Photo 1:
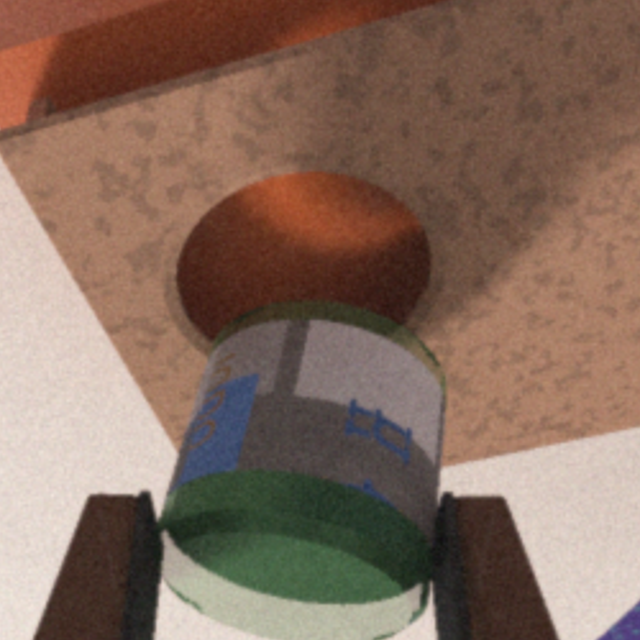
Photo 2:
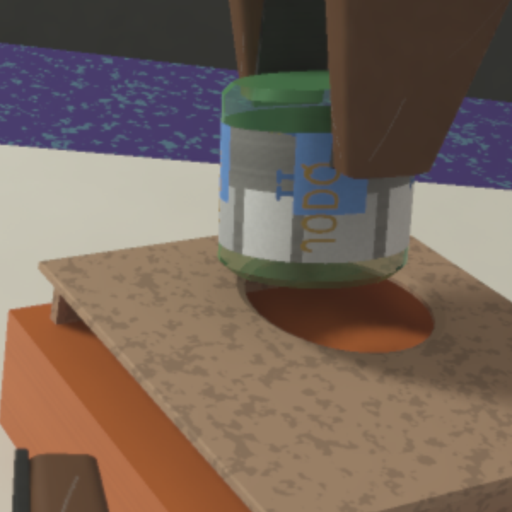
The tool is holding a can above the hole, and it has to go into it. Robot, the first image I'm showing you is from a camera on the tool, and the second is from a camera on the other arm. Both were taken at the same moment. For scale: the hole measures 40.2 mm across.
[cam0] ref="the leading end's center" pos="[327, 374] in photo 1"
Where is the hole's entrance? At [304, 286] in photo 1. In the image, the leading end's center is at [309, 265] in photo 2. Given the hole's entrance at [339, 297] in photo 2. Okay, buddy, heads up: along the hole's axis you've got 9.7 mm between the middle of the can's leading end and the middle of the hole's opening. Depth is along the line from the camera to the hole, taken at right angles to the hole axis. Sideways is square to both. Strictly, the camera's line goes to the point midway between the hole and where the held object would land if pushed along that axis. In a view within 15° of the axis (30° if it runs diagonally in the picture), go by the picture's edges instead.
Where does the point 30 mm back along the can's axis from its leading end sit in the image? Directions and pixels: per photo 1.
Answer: [295, 542]
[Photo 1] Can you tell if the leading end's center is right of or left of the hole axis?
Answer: Right
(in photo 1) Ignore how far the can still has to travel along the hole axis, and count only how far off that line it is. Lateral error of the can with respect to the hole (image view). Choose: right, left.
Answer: Right
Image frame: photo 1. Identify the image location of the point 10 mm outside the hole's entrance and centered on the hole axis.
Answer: [310, 330]
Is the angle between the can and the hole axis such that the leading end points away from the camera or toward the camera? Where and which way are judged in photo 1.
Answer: Toward
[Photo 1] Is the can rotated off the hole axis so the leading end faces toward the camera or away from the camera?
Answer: Toward
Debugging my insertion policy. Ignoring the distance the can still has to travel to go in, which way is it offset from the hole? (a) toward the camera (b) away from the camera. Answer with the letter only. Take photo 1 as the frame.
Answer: b
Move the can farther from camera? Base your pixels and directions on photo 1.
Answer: No
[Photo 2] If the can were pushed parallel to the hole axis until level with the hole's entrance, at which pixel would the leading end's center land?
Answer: [299, 305]
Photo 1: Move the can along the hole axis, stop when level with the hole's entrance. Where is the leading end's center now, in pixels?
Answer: [321, 332]
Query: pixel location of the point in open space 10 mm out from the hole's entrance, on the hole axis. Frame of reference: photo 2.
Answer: [350, 257]
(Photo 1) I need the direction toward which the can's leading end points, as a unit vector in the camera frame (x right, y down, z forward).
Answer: [0.18, -0.79, 0.58]
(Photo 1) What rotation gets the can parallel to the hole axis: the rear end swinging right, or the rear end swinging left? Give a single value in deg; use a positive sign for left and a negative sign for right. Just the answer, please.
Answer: -15.0
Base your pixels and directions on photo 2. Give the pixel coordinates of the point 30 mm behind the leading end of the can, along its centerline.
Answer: [317, 120]
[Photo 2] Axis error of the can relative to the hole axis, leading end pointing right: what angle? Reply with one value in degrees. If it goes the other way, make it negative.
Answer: 10.8
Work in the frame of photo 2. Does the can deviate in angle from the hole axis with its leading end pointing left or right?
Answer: Right
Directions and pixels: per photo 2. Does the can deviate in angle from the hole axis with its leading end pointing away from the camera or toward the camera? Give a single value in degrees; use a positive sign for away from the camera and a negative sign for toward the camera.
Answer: -10.8
